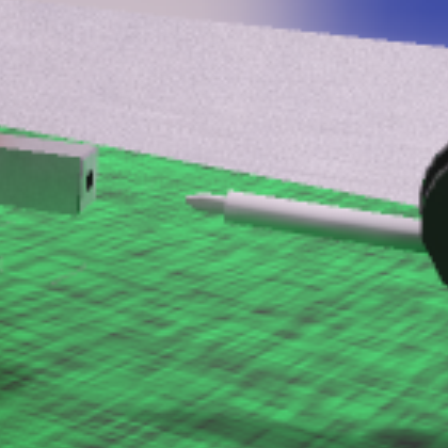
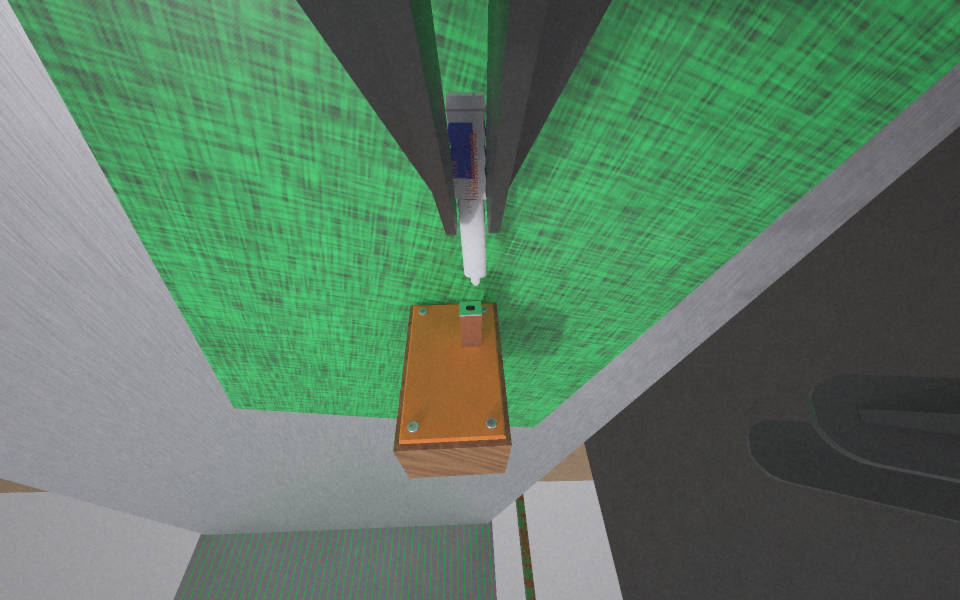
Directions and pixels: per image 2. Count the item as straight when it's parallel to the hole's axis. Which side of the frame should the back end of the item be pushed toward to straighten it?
Right
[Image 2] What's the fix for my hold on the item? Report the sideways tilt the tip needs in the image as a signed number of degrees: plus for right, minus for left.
-2°
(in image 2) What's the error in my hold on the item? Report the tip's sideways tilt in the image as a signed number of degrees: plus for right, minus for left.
2°
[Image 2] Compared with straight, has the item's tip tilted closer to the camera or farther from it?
Closer to the camera.
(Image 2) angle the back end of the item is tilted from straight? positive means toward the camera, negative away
-2°
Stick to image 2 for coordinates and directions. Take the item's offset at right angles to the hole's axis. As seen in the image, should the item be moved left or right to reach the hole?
Left
